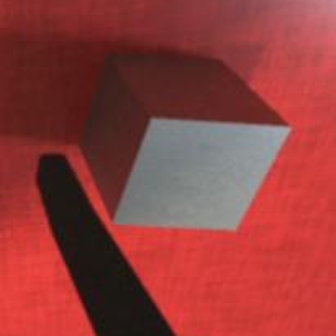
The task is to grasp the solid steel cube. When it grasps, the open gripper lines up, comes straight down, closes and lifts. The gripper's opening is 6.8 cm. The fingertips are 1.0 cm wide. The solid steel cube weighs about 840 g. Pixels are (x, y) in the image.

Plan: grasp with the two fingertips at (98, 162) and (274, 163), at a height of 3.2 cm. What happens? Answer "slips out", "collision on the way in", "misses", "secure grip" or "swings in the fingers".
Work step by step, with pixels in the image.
Way in: clear.
The fingers overlap it by 1.6 cm from their tips.
Width at the pads: 4.7 cm
Once gripped, the pads press on it head-on.
Weight: about 840 g
Center of mass: (168, 137), 0.6 cm horizontally from the middle of where it's gripped
The pads can hold that.
Answer: secure grip
